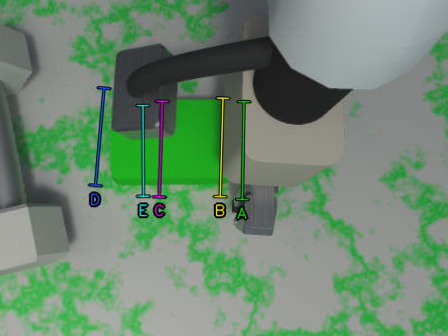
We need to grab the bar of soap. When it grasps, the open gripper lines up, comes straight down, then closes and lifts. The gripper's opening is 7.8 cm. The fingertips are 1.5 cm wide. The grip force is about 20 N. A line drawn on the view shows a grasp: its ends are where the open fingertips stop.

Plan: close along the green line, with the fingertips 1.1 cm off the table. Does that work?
No.
